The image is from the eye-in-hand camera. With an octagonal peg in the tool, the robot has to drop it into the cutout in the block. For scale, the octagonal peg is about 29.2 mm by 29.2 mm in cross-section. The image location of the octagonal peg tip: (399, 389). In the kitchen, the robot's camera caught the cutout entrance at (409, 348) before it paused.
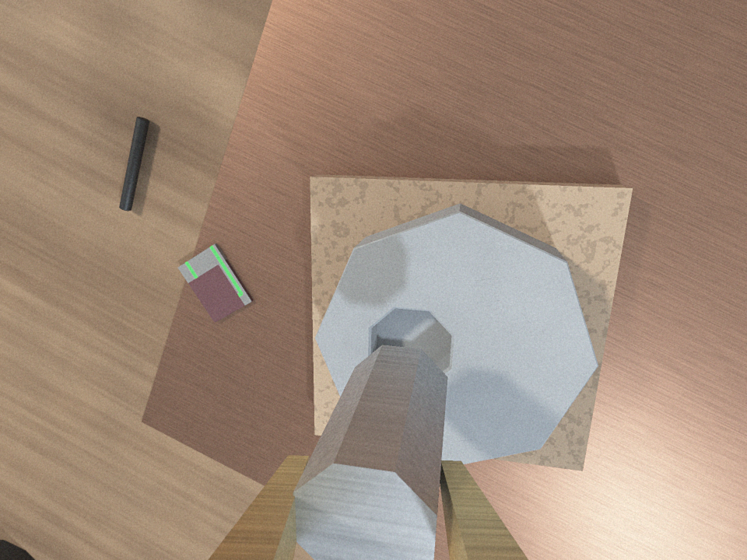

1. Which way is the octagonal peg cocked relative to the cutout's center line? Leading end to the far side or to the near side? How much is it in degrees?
0°

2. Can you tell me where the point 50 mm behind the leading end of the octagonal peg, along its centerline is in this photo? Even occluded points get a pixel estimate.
(368, 504)

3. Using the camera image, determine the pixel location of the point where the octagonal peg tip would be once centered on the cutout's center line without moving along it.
(398, 389)

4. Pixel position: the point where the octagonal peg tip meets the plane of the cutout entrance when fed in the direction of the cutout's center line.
(410, 348)

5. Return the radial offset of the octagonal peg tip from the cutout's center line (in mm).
0.4 mm
